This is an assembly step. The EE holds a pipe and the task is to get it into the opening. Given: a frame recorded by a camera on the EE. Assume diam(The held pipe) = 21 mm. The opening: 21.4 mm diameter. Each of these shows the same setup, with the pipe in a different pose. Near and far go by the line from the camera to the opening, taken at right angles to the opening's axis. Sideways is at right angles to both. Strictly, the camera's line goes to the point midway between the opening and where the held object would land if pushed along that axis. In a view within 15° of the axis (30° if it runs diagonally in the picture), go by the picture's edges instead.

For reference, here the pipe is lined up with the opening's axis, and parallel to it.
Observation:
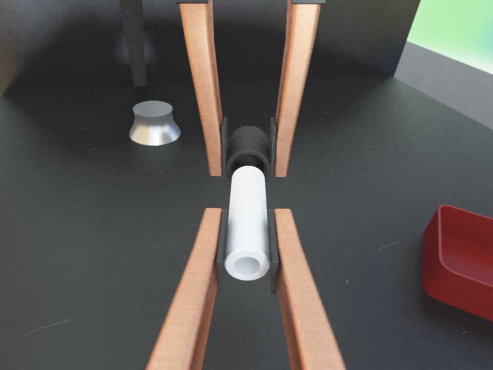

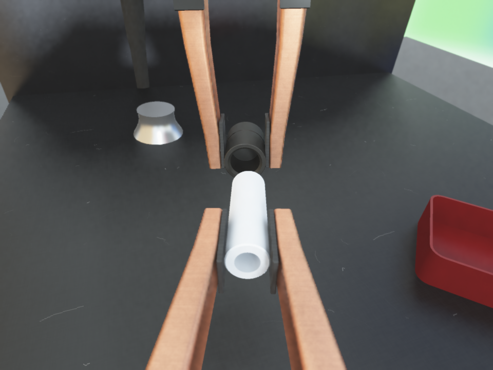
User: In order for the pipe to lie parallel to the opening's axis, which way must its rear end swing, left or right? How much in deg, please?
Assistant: 0.2° right
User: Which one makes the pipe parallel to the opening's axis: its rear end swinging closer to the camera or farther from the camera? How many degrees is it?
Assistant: 5.0° farther
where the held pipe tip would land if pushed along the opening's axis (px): [248, 162]

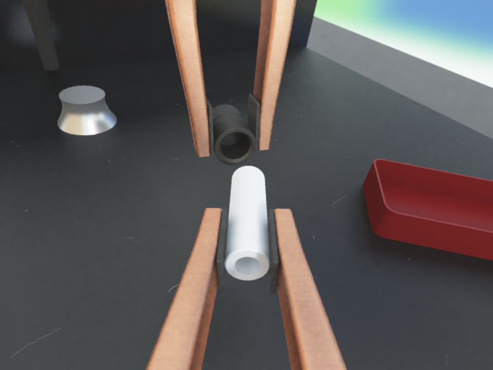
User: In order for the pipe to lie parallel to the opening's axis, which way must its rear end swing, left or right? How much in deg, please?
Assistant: 13.6° right
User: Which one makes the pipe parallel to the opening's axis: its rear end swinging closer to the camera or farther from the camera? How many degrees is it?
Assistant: 9.9° farther
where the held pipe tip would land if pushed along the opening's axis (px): [236, 154]

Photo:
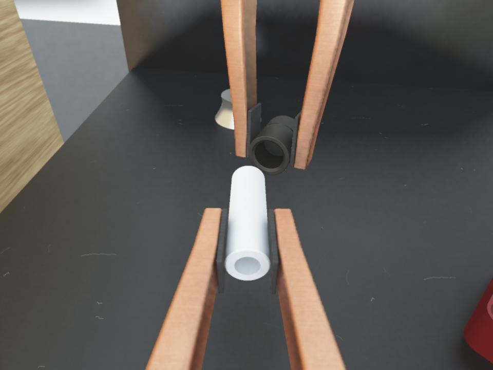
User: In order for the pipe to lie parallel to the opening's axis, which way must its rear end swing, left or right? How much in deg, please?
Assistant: 18.6° left
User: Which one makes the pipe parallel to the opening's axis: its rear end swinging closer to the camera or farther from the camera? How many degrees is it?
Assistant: 11.2° farther
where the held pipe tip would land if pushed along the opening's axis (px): [263, 159]

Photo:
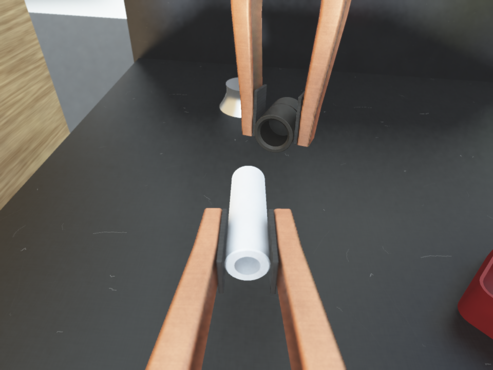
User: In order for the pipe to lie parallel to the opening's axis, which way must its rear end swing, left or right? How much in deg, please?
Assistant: 18.2° left
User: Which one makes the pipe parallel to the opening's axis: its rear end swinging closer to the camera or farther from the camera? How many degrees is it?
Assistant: 12.5° farther
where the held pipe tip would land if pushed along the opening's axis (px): [273, 145]
